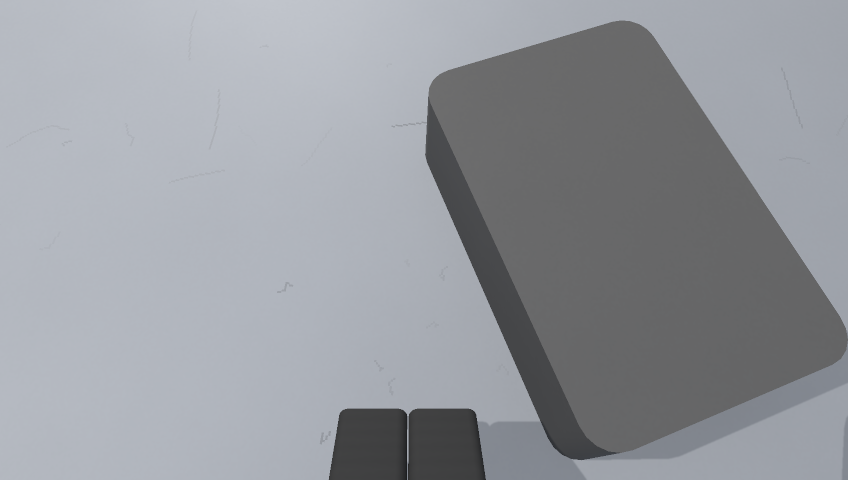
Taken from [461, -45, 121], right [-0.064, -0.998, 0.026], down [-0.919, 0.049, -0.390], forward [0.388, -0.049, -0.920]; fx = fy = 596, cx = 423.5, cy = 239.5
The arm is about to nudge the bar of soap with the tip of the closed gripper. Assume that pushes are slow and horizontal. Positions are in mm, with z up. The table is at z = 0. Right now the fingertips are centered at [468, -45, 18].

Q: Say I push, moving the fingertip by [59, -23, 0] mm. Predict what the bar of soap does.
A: It slides, and turns clockwise by about 25° (seen from above).

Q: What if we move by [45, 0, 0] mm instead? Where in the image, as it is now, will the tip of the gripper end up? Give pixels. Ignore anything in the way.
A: [395, 196]

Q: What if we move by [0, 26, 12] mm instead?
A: [225, 449]

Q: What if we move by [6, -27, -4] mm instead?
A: [561, 397]
